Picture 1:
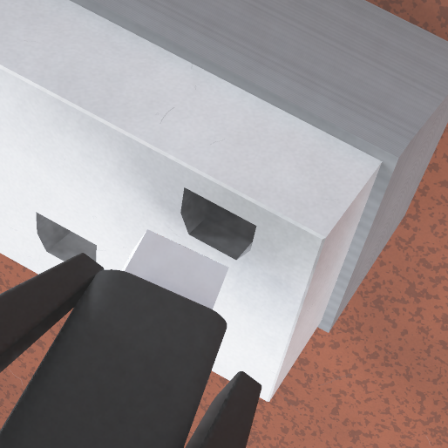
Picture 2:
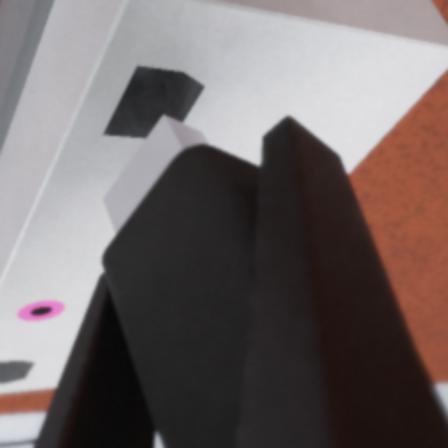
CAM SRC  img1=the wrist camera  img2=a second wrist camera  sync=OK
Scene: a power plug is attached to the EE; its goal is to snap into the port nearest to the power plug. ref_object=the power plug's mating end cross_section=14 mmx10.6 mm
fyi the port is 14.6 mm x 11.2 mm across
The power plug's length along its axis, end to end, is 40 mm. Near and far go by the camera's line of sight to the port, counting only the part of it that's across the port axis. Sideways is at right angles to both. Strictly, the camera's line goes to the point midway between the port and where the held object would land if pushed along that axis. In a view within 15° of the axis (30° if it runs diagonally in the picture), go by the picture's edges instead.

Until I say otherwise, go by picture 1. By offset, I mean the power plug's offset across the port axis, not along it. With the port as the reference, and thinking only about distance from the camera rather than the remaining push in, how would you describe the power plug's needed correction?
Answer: Further from the camera
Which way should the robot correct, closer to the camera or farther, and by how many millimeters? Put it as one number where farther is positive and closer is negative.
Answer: +1.2 mm
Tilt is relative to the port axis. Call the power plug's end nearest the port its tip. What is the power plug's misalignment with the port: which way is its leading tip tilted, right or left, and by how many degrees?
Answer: Left, 16.0 degrees
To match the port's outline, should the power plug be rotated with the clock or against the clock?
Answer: against
